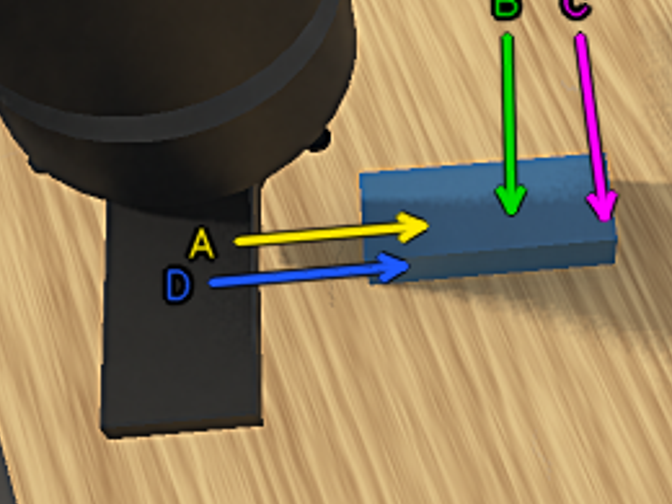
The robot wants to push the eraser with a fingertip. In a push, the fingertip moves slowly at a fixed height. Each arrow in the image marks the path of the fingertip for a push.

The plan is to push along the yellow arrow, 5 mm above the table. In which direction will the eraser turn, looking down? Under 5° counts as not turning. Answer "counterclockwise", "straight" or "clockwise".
straight
